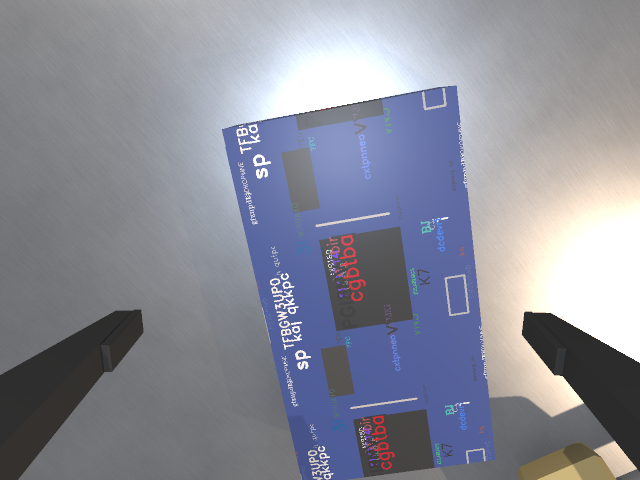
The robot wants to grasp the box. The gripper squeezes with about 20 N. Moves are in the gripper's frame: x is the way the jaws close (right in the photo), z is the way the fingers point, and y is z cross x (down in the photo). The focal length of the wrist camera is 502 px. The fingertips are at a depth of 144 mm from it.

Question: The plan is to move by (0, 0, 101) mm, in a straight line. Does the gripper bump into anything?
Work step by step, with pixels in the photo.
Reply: Path of the gripper's tip: (331, 321) to (331, 231)
Height above the table: 115 mm to 14 mm
After 79 mm, a finger hits the box at (461, 237).
Answer: Yes.

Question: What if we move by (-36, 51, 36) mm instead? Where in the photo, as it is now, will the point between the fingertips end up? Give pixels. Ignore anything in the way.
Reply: (236, 402)

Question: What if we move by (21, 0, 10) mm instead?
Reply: (399, 308)

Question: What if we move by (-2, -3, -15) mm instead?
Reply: (321, 334)

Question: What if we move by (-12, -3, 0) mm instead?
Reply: (288, 310)
